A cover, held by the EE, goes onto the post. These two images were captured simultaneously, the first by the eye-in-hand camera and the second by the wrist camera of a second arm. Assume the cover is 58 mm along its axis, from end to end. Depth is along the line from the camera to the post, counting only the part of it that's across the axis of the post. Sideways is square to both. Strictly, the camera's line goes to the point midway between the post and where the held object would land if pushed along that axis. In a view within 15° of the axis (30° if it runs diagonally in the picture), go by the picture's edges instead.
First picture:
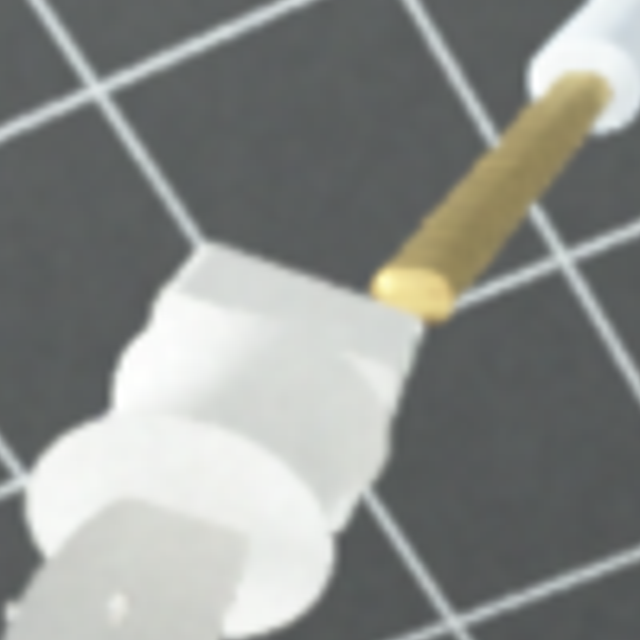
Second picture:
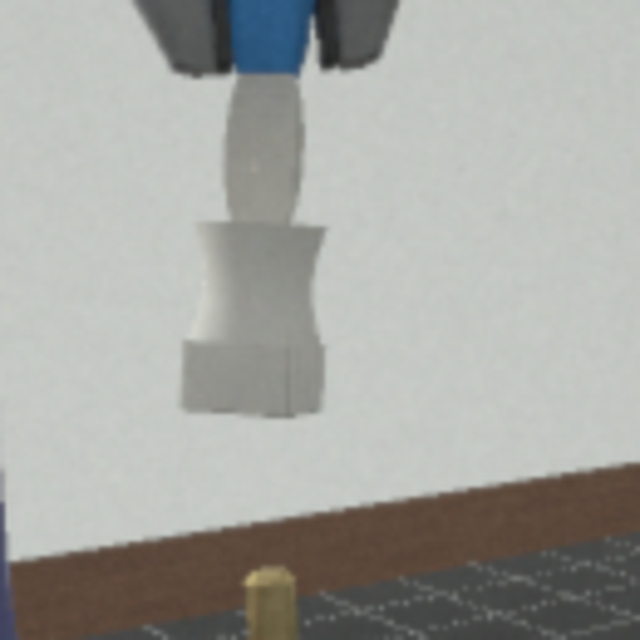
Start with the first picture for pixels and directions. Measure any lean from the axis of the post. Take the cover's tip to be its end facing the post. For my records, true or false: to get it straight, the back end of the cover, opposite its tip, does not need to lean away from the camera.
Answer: False

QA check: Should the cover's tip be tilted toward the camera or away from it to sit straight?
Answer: The tip should be tilted 5° toward the camera.

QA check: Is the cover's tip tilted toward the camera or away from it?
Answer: The tip is tilted 5° away from the camera.

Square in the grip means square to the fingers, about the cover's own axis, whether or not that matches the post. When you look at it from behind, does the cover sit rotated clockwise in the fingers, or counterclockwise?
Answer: clockwise

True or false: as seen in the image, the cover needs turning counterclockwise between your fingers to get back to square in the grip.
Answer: True

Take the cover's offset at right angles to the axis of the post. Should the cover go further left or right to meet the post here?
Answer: right

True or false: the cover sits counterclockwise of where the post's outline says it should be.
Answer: False.

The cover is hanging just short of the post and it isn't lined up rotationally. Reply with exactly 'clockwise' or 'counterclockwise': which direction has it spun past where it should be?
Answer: clockwise

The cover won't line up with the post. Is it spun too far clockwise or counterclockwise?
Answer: It's spun 27° too far clockwise.

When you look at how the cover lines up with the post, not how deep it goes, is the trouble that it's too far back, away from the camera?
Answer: No

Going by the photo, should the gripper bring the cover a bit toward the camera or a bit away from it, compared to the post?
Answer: A bit away from the camera, 2.6 mm.

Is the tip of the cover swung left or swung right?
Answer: It's swung left.

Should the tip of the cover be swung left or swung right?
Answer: It should be swung right.
